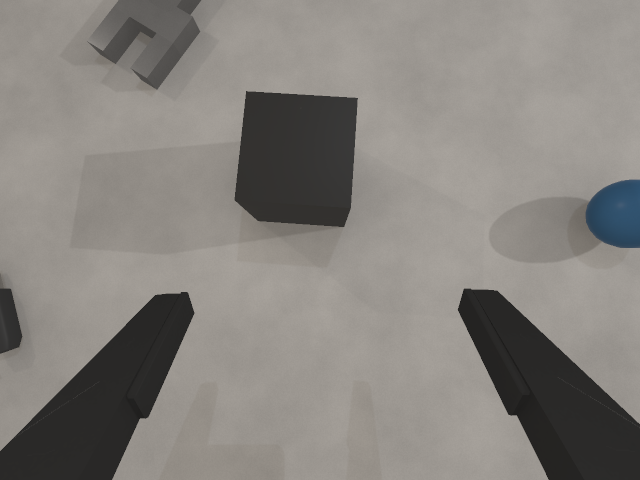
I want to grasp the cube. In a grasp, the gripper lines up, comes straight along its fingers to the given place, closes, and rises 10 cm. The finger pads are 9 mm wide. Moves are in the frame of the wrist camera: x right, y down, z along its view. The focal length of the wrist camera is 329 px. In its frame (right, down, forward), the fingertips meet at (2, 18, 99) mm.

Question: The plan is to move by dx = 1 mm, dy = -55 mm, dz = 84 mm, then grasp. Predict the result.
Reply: A finger hits the cube on the way in.

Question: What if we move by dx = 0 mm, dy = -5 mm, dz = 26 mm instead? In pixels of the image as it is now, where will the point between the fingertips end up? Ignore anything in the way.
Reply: (324, 274)

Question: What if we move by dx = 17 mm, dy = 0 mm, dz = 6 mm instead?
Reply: (379, 297)

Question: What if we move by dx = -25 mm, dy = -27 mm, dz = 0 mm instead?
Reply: (243, 209)

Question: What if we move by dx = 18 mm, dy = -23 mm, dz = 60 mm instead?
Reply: (360, 230)

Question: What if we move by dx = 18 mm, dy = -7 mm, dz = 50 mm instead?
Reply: (363, 264)

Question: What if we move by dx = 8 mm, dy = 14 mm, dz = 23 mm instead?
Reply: (346, 327)

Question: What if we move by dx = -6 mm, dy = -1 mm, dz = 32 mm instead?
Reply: (309, 283)
